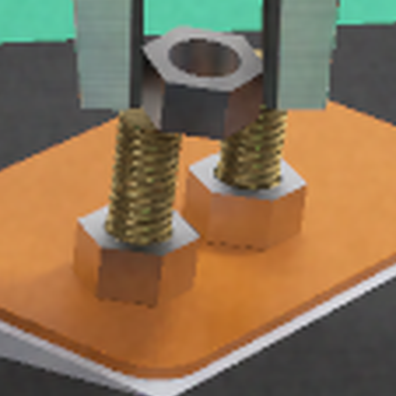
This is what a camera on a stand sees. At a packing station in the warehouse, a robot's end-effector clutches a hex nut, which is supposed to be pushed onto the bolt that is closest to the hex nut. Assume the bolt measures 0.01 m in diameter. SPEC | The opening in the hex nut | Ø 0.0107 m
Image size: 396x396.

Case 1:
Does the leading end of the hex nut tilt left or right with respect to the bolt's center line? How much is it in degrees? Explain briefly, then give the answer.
Leading end at (196, 109)
10 mm back along its center line: (205, 49)
If it were straight, that would be at (204, 44)
The difference has a component of 1.6 px right
At about 6.95 px/mm, that's 1.6 / 6.95 = 0.2 mm
Its rear end leans asin(0.2 / 10) = 1° that way, so its leading end points left
Answer: 1° left
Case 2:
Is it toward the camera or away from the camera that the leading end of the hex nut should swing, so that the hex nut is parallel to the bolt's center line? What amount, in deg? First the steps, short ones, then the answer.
If it were straight, the hex nut would be seen about 67° from end-on
It's seen about 59° from end-on
Its rear end leans 67 - 59 = 8° toward the camera, so its leading end points away from the camera
Answer: 8° toward
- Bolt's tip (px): (151, 113)
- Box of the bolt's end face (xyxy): [119, 100, 184, 127]
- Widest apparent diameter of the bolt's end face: 66 px
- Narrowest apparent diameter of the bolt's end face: 27 px
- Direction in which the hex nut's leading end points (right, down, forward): [-0.08, 0.74, 0.67]
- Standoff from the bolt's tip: 1.3 mm
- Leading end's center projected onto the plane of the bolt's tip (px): (195, 117)
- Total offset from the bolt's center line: 6.5 mm
